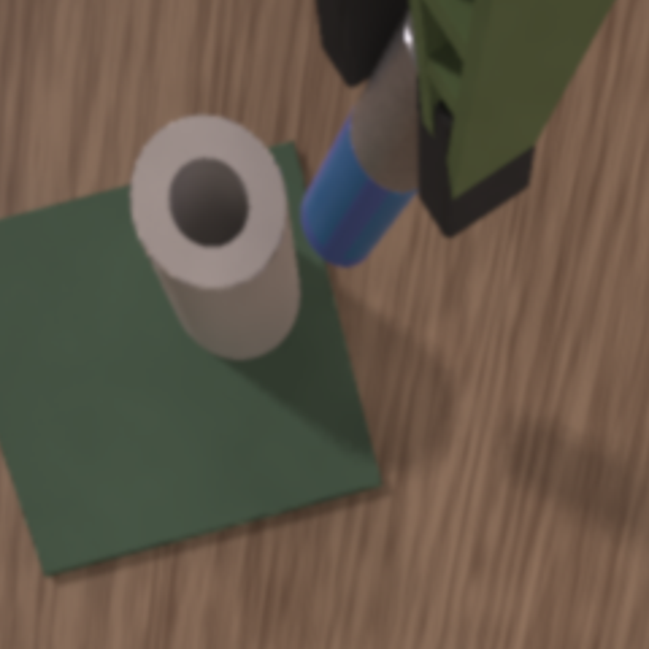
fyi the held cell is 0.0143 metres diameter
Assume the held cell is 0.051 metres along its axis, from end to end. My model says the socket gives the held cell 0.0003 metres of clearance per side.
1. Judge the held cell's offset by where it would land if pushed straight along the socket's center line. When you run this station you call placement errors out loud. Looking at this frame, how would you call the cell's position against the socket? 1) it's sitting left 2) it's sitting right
2
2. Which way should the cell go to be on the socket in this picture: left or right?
left
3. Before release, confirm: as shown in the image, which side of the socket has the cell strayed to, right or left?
Right
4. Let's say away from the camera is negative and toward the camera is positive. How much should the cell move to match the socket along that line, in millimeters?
-9.1 mm
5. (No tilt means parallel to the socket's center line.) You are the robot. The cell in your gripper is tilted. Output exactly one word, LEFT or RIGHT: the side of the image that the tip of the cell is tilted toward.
LEFT
